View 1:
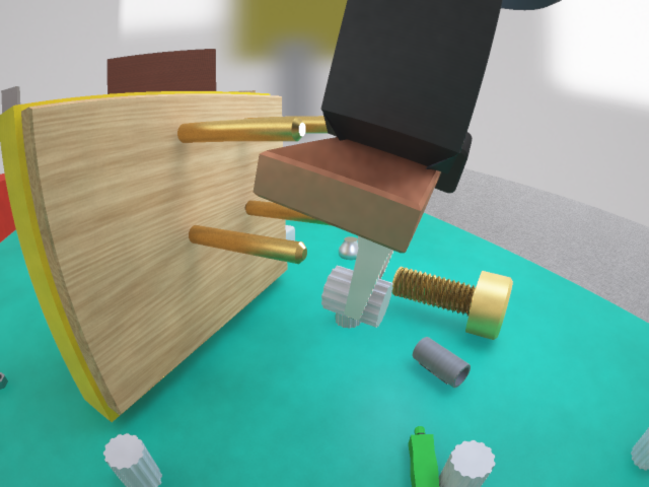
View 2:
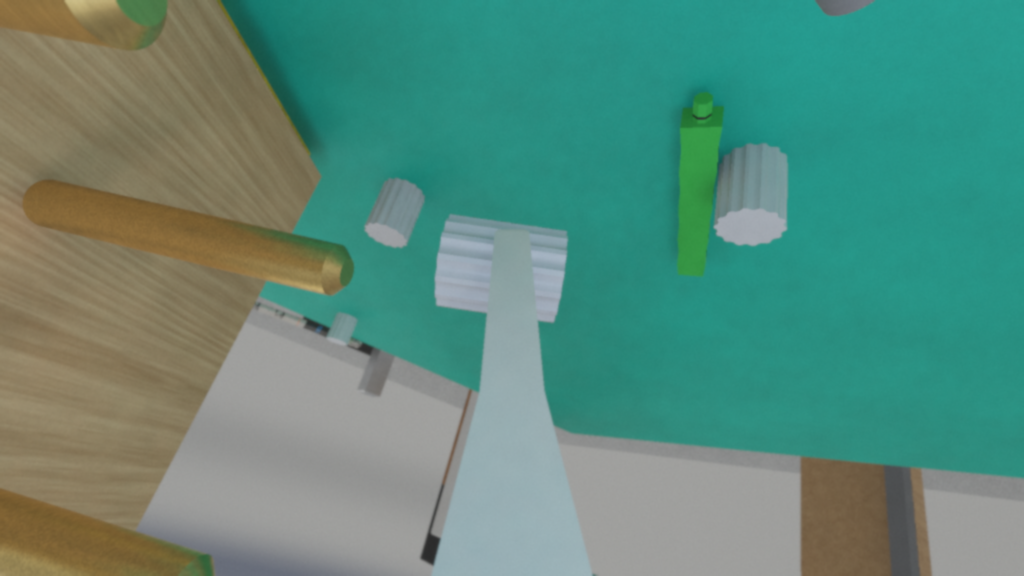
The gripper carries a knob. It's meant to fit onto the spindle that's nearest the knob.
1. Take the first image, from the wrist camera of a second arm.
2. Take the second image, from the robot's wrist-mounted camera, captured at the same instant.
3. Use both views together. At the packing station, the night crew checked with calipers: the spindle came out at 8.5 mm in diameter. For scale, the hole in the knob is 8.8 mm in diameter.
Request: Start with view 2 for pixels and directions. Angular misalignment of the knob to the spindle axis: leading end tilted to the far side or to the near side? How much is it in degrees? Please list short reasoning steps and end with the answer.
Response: If it were straight, the knob would be seen about 75° from end-on
It's seen about 81° from end-on
Its back end leans 81 - 75 = 6° to the far side, so its leading end points to the near side
Answer: 6° to the near side
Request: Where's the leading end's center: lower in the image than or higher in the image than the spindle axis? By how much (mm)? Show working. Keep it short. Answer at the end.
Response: Leading end at (445, 260), spindle at (347, 272)
Gap along the axis ≈ 13.1 mm
Pushed straight on, it lands at (375, 245)
Its miss has a component of 33.3 px toward the top of the picture
Scale that way ≈ 5.84 px/mm
Offset = 33.3 / 5.84 = 5.7 mm
Answer: 5.7 mm higher
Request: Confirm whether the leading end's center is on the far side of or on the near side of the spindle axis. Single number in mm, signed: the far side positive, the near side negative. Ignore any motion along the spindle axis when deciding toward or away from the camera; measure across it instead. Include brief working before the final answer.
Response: View 2: leading end at (445, 260), spindle at (347, 272)
View 1: leading end at (331, 287), spindle at (304, 253)
Let g be the gap along the axis, d the offset away from view 2's camera, and s the offset downward in view 2
s ≈ -5.7 mm
In view 2 it looks 15.4 mm out along the axis: 0.9 g + 0.44 d + 0.02 s = 15.4
In view 1 it looks 10.2 mm across the axis (down is positive): 0.76 d - 0.65 s = 10.2
Solving: g = 13.1 mm, d = 8.5 mm
Answer: 8.5
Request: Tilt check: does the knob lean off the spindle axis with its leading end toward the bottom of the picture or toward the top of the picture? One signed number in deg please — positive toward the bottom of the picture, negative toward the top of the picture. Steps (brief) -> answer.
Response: Leading end at (445, 260)
20 mm back along its center line: (556, 276)
If it were straight, that would be at (555, 285)
The difference has a component of 9.0 px toward the top of the picture
At about 5.73 px/mm, that's 9.0 / 5.73 = 1.6 mm
Its back end leans asin(1.6 / 20) = 5° that way, so its leading end points toward the bottom of the picture
Answer: 5
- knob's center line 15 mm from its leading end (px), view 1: (370, 300)
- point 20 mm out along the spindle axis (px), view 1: (355, 262)
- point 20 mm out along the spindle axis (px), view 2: (465, 300)
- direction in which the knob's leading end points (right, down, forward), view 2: [-0.99, -0.14, 0.01]
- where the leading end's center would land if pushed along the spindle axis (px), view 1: (299, 280)
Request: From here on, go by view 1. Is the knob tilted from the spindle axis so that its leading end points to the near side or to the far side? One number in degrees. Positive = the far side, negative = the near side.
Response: 0
